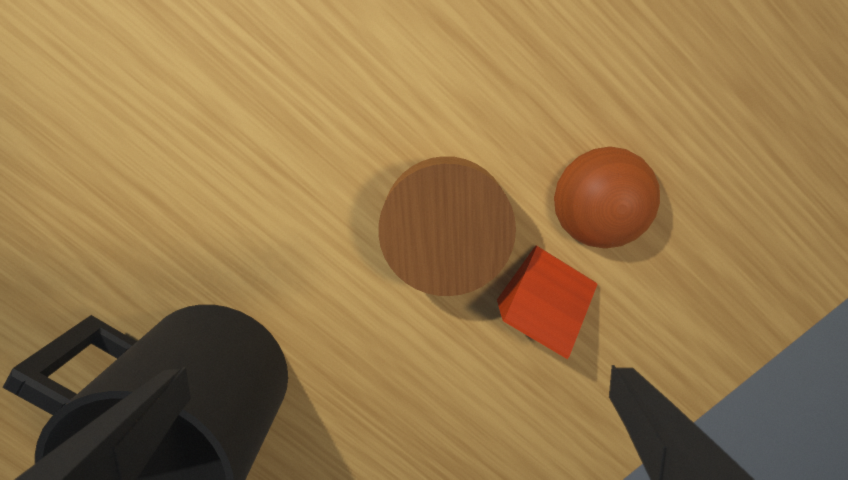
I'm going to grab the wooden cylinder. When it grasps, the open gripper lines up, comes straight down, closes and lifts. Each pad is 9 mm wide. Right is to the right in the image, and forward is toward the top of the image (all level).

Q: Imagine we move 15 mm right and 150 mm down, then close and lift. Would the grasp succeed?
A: Yes.

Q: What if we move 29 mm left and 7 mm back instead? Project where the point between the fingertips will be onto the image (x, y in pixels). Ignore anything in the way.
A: (284, 406)

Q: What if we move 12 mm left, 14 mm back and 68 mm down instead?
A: (377, 317)

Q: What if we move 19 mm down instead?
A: (401, 346)

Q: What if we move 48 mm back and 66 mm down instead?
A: (410, 399)

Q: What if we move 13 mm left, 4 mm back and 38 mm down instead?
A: (366, 329)

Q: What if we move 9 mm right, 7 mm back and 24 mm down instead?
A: (431, 359)

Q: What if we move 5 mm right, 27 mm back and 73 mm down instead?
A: (423, 342)

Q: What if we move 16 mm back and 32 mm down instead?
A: (405, 371)
